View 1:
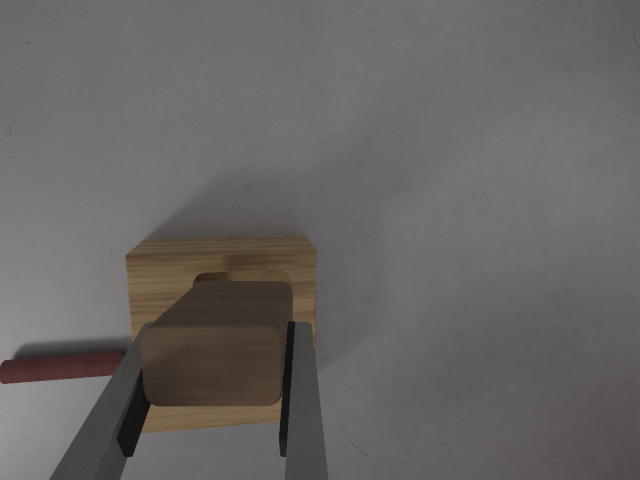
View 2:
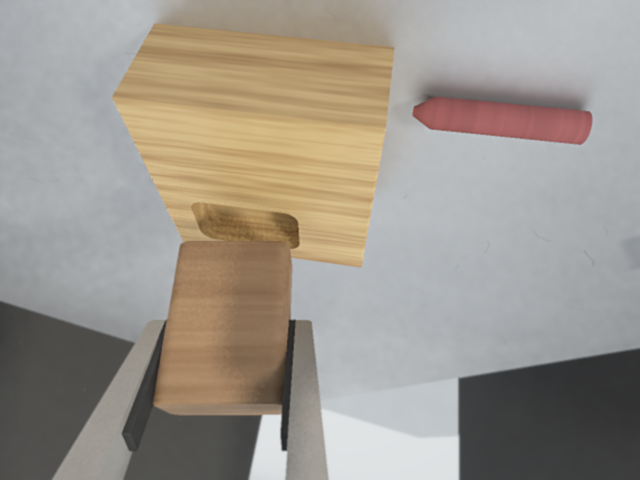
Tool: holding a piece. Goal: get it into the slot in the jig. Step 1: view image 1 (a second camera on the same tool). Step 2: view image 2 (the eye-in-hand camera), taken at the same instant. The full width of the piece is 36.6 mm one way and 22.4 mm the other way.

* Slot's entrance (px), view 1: (243, 300)
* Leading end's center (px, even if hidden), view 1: (243, 310)
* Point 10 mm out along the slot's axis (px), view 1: (243, 309)
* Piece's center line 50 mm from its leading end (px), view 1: (211, 366)
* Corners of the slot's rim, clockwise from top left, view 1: (192, 273), (291, 269), (291, 326), (195, 331)
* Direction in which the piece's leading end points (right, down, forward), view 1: [0.00, -0.14, 0.99]
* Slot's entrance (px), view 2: (247, 226)
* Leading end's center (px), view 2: (238, 255)
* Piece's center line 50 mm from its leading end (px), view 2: (223, 408)
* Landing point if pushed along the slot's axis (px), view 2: (246, 227)
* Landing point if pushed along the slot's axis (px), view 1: (243, 300)
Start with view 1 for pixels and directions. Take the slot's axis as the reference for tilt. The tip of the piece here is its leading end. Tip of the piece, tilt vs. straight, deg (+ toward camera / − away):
-2°
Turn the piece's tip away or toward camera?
toward
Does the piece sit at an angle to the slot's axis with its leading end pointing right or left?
Right
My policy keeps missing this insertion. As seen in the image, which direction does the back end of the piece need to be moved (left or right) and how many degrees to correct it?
Right, 9 degrees
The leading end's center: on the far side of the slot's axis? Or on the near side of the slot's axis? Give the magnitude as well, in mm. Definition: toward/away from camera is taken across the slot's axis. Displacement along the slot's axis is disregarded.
Near side, 0.2 mm
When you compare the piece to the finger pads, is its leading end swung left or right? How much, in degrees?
0°
